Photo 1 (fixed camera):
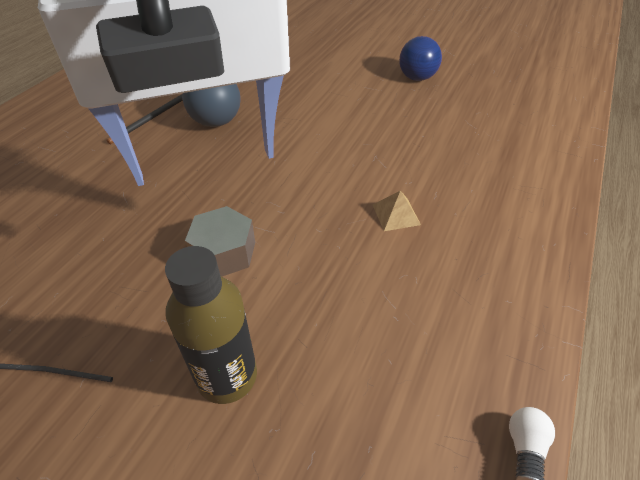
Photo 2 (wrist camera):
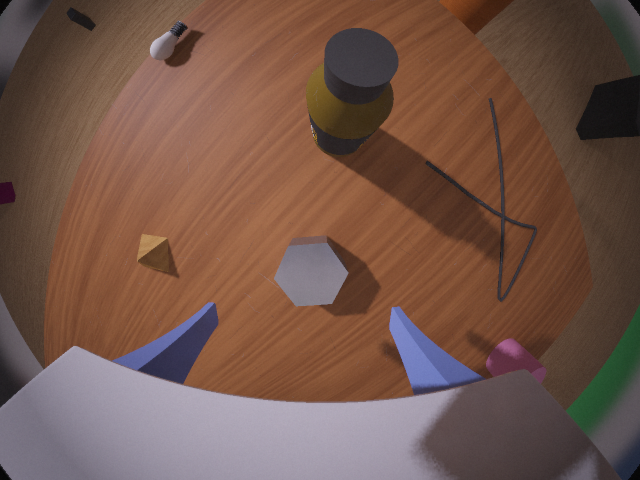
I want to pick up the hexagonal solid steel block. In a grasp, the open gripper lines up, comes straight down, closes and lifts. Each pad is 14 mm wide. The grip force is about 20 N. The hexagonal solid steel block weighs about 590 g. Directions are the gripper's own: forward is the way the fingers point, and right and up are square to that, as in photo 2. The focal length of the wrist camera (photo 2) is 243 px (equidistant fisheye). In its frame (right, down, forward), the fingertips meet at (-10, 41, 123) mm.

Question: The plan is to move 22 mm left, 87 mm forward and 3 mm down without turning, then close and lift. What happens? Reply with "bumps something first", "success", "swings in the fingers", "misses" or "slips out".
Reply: bumps something first

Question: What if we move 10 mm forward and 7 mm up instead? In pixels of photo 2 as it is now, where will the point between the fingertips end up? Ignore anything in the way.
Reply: (302, 298)

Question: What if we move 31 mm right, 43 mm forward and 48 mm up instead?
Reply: (353, 217)
